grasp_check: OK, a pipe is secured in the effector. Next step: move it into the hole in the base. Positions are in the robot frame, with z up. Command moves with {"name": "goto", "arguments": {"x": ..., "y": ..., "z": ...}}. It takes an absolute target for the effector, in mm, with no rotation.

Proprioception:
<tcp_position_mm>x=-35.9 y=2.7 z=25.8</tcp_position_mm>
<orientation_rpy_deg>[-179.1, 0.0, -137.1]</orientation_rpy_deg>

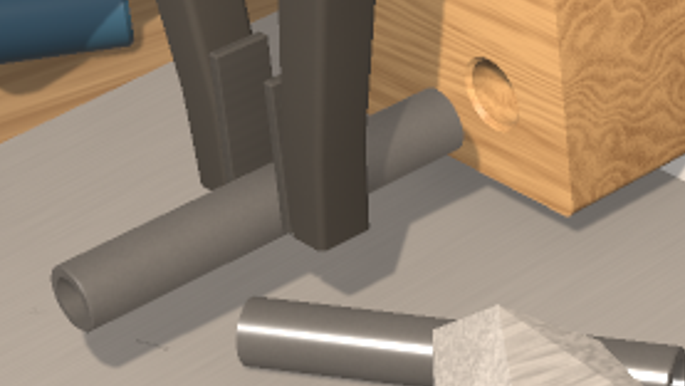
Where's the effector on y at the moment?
2.7 mm
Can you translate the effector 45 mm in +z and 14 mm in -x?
{"name": "goto", "arguments": {"x": -49.9, "y": 2.7, "z": 70.8}}
